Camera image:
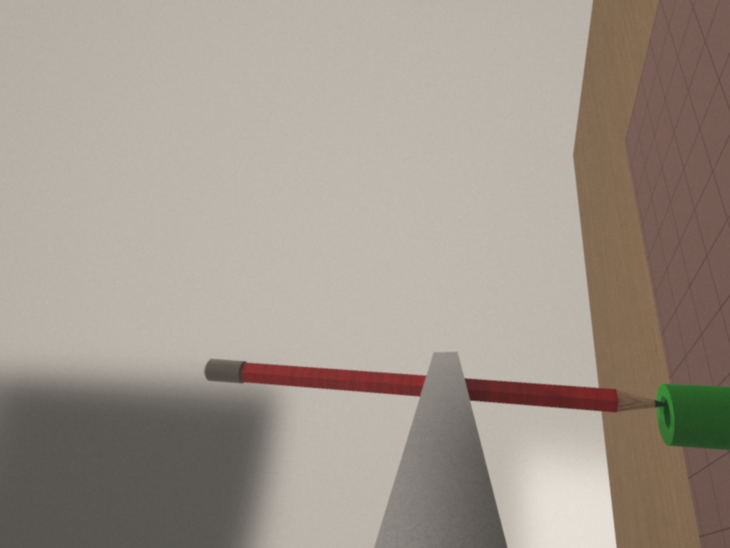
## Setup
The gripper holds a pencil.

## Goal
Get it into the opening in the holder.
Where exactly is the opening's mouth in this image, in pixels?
(664, 414)
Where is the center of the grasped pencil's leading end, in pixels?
(666, 404)
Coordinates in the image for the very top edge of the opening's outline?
(663, 398)
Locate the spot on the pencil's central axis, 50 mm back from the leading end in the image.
(475, 389)
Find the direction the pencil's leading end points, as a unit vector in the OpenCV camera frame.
[0.98, 0.03, -0.21]
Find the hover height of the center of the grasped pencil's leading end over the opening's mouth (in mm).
0.2 mm
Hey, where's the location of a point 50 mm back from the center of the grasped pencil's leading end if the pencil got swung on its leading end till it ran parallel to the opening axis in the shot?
(475, 394)
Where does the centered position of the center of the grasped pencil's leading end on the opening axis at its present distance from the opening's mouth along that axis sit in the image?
(664, 414)
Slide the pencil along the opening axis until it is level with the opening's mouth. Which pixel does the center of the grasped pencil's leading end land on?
(667, 404)
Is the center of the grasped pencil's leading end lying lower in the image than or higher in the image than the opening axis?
Higher
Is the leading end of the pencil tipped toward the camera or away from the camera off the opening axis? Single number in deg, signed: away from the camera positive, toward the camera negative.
5.2
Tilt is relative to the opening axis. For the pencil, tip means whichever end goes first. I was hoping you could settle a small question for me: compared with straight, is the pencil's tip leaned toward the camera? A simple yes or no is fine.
No
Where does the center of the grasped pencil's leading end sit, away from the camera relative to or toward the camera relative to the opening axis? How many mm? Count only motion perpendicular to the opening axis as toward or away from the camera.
Toward, 3.5 mm
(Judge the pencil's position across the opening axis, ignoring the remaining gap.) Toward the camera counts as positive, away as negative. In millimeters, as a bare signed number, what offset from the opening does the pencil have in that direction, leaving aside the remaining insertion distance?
3.5
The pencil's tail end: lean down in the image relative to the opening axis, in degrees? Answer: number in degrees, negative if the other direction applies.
-1.4
